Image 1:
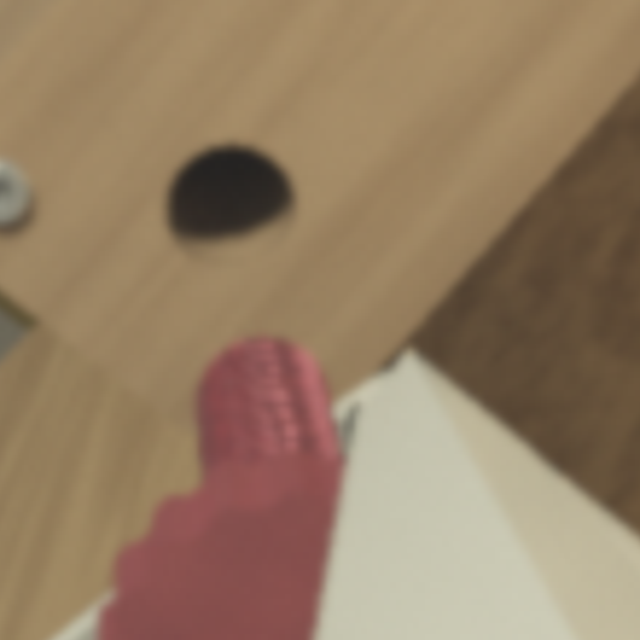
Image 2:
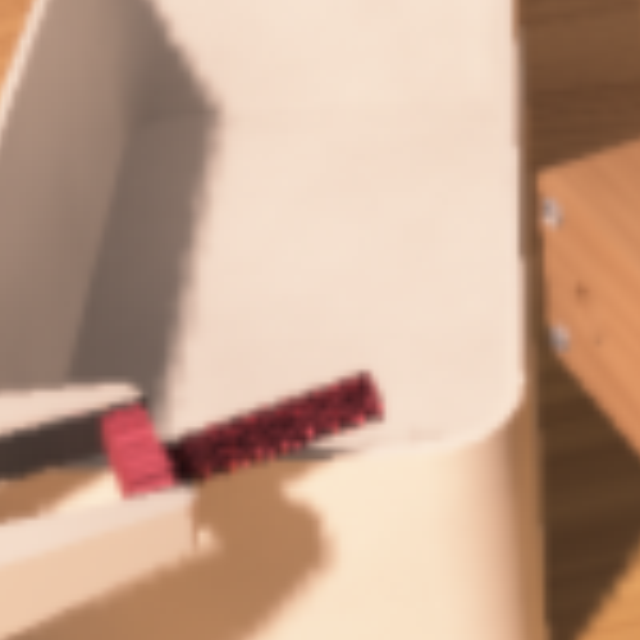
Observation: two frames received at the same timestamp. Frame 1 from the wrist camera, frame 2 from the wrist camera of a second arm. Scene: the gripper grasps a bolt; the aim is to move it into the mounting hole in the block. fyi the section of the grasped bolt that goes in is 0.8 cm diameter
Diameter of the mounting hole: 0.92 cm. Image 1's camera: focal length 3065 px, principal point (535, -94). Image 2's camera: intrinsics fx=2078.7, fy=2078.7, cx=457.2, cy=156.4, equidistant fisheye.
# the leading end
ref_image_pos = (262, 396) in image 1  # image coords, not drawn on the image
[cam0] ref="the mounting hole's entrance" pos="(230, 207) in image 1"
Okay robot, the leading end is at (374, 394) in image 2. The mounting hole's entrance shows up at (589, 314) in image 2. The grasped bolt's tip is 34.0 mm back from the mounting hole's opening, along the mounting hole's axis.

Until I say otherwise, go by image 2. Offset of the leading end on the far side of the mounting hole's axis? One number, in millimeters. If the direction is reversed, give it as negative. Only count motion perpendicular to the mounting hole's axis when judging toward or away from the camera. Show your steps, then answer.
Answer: Image 2: leading end at (374, 394), mounting hole at (589, 314)
Image 1: leading end at (262, 396), mounting hole at (230, 207)
Let g be the gap along the axis, d the offset away from image 2's camera, and s the offset downward in image 2
s ≈ 0.5 mm
In image 2 it looks 32.3 mm out along the axis: 0.94 g + 0.34 d = 32.3
In image 1 it looks 11.2 mm out along the axis: 0.3 g + 0.95 d + 0.11 s = 11.2
Solving: g = 34.0 mm, d = 1.0 mm
So: 1.0
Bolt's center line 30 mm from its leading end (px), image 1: (292, 614)
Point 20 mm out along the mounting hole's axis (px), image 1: (243, 301)
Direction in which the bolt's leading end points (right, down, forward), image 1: [-0.14, -0.20, 0.97]
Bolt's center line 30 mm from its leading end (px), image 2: (175, 464)
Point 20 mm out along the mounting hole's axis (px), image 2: (464, 359)
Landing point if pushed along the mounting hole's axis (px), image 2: (587, 318)
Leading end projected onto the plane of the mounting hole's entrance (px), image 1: (237, 221)
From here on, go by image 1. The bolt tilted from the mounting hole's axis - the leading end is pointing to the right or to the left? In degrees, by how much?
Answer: 0 degrees
